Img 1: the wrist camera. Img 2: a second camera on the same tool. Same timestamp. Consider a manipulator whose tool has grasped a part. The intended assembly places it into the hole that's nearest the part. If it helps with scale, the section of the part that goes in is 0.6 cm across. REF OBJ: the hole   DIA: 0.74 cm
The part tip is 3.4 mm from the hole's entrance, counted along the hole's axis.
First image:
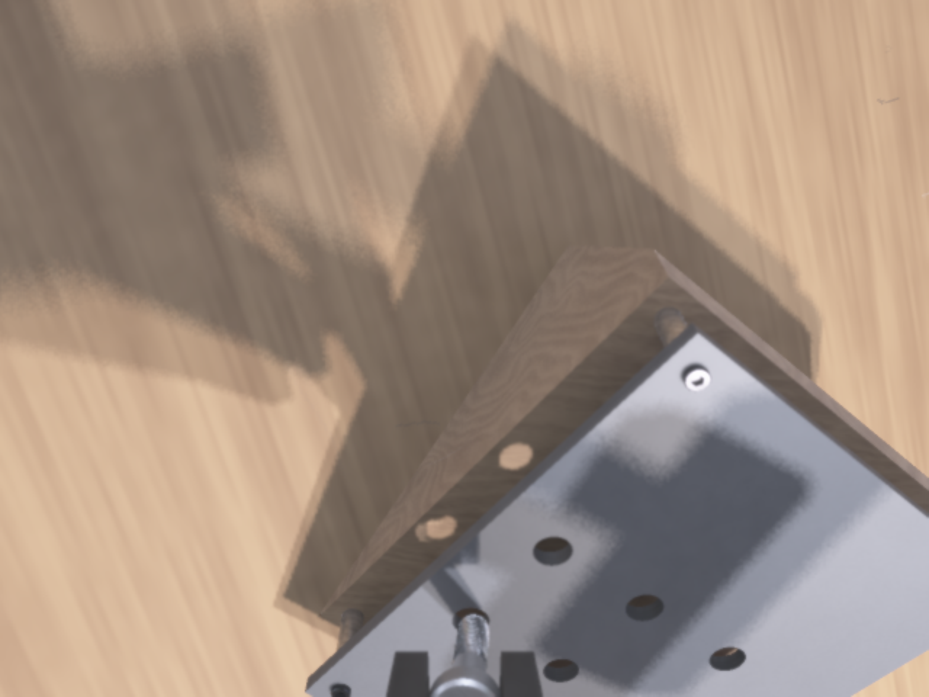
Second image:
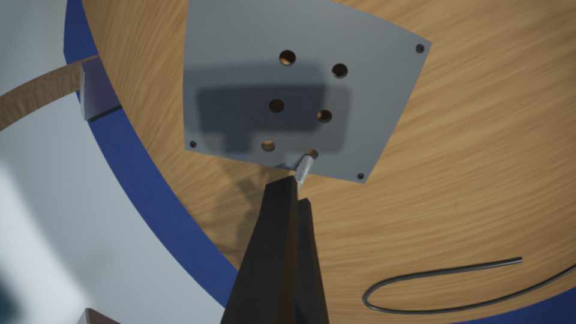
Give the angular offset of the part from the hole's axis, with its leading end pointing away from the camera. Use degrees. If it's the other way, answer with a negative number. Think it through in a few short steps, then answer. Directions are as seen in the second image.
Leading end at (308, 159)
10 mm back along its center line: (301, 173)
If it were straight, that would be at (309, 171)
The difference has a component of 3.1 px away from the camera
At about 1.52 px/mm, that's 3.1 / 1.52 = 2.0 mm
Its tail end leans asin(2.0 / 10) = 12° that way, so its leading end points toward the camera
Answer: -12
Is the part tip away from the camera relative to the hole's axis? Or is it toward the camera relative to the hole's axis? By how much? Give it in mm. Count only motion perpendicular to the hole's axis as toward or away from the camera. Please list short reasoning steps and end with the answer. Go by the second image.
The second image: leading end at (308, 159), hole at (311, 154)
The first image: leading end at (473, 629), hole at (470, 621)
Let g be the gap along the axis, d the offset away from the second image's camera, and s the offset to the right in the second image
s ≈ -1.8 mm
In the second image it looks 2.1 mm out along the axis: 0.59 g + 0.8 d + 0.01 s = 2.1
In the first image it looks 1.5 mm out along the axis: 0.76 g - 0.21 d + 0.61 s = 1.5
Solving: g = 3.4 mm, d = 0.1 mm
Answer: away, 0.1 mm
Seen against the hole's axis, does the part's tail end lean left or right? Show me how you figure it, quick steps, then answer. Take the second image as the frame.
Leading end at (308, 159)
10 mm back along its center line: (301, 173)
If it were straight, that would be at (309, 171)
The difference has a component of 8.5 px left
At about 2.01 px/mm, that's 8.5 / 2.01 = 4.2 mm
Its tail end leans asin(4.2 / 10) = 25° that way, so its leading end points right
Answer: left
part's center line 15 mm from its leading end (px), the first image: (469, 665)
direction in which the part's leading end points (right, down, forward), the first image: [0.06, -0.04, 1.00]
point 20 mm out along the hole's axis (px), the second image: (313, 180)
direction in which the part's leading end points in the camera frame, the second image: [0.41, -0.74, 0.53]
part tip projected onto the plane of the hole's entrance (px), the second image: (308, 155)
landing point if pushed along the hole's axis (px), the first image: (473, 614)
